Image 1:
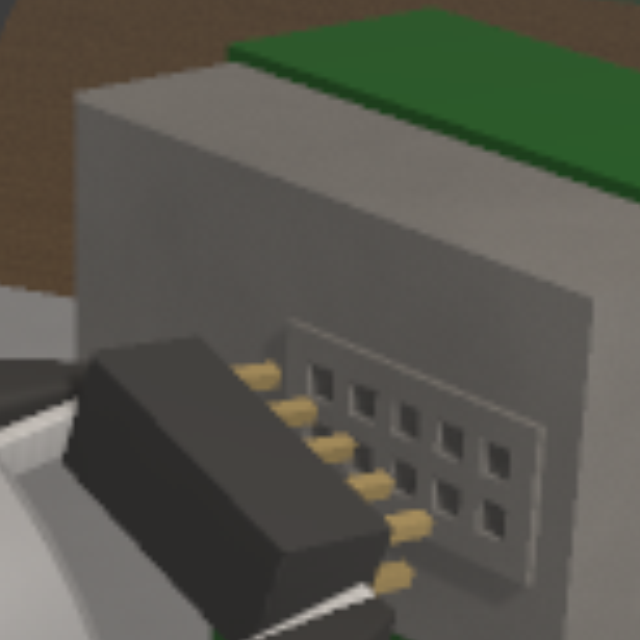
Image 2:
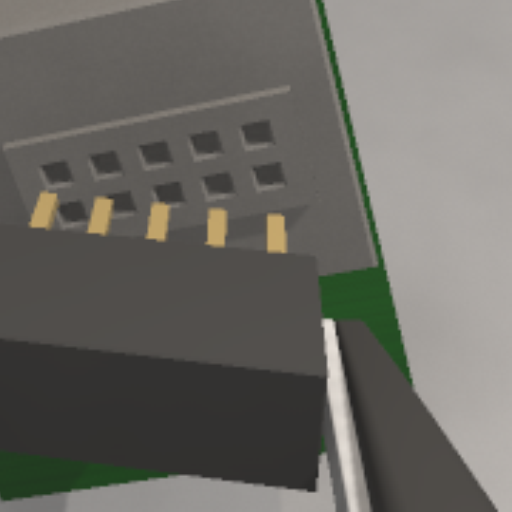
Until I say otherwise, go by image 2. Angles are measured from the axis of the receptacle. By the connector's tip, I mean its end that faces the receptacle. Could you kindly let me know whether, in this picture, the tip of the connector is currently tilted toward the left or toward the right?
The tip is tilted toward the right.

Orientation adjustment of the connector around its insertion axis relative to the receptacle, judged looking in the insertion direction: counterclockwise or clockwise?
counterclockwise

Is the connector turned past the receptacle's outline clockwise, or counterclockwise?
clockwise

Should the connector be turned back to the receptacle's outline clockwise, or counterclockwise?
counterclockwise

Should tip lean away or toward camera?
toward
